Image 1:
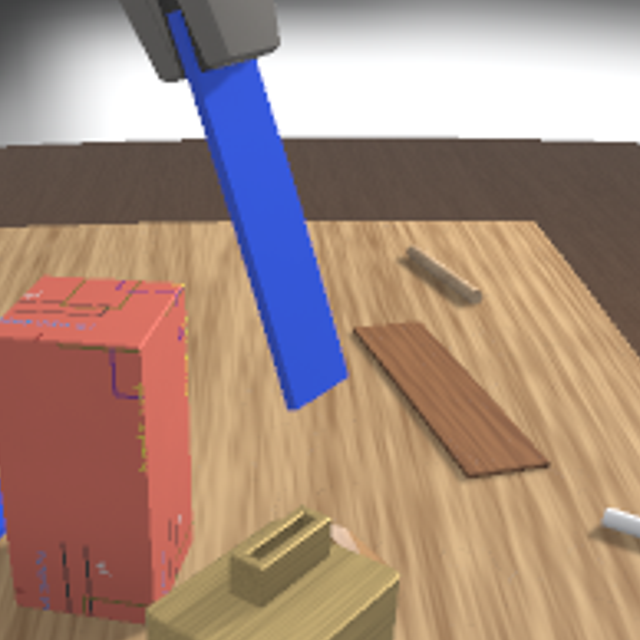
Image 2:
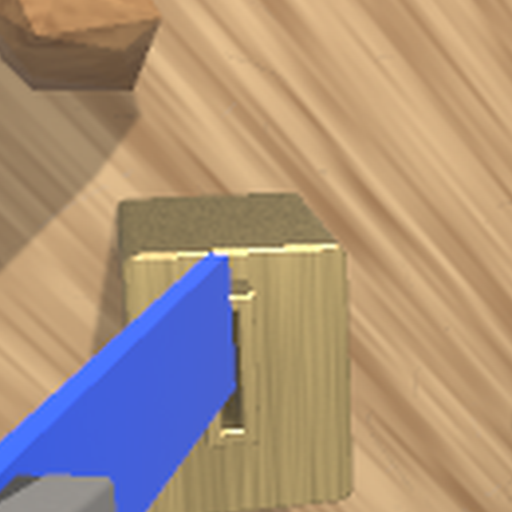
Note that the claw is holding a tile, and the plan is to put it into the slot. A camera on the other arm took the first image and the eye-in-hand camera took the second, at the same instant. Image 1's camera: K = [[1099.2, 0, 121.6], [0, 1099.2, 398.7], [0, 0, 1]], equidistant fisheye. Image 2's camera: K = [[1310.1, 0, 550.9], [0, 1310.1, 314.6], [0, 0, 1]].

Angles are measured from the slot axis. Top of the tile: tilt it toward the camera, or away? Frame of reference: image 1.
Toward

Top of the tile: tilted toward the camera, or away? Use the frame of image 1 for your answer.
Away

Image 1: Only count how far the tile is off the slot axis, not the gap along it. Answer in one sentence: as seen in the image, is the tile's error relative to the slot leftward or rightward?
Its error is rightward.

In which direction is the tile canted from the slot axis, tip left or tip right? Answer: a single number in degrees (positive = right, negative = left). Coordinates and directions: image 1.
16

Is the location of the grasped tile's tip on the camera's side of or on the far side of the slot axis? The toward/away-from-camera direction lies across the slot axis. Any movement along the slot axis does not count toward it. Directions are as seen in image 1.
Far side

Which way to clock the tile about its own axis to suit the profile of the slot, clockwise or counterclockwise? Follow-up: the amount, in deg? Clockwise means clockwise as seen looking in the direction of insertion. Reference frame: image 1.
0 deg

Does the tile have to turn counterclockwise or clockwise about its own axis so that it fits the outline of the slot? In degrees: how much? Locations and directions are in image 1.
0 deg
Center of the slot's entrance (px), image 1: [282, 535]
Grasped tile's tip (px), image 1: [319, 393]
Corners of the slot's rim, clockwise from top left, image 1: [247, 553], [303, 512], [315, 517], [259, 558]
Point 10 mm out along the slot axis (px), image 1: [283, 497]
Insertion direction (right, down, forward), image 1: [0.06, 0.89, 0.45]
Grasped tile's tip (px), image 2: [222, 321]
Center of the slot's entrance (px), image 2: [230, 372]
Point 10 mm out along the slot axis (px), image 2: [236, 391]
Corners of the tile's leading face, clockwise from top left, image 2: [209, 252], [229, 253], [235, 387], [216, 387]
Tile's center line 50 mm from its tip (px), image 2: [102, 458]
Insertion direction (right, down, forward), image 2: [-0.32, -0.26, 0.91]
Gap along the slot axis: 27 mm
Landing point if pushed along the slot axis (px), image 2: [206, 275]
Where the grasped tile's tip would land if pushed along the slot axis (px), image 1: [315, 499]
